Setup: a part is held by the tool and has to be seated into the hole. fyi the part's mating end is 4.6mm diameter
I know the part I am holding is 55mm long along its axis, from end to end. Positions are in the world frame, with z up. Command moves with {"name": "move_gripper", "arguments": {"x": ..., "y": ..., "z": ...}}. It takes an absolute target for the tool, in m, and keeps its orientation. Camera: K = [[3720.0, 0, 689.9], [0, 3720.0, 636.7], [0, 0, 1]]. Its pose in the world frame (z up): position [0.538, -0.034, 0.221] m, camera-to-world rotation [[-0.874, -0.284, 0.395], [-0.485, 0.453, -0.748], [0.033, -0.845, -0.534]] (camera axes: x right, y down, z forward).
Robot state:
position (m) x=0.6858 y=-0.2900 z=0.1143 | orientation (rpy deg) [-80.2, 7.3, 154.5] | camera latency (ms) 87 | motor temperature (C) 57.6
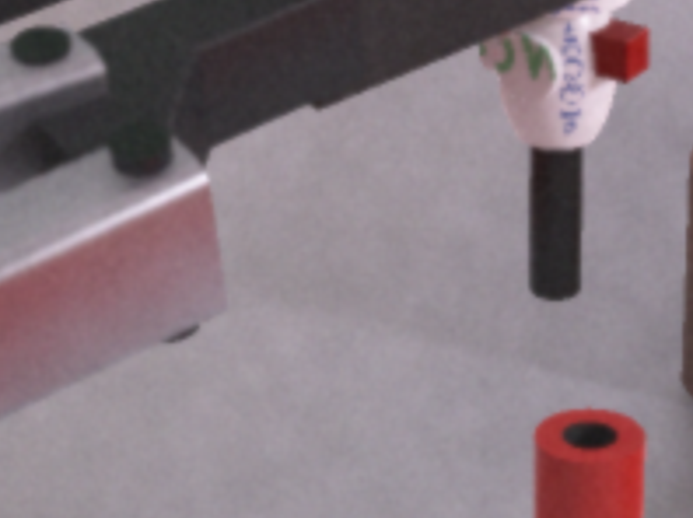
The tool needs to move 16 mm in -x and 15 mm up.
{"name": "move_gripper", "arguments": {"x": 0.6698, "y": -0.2900, "z": 0.1293}}
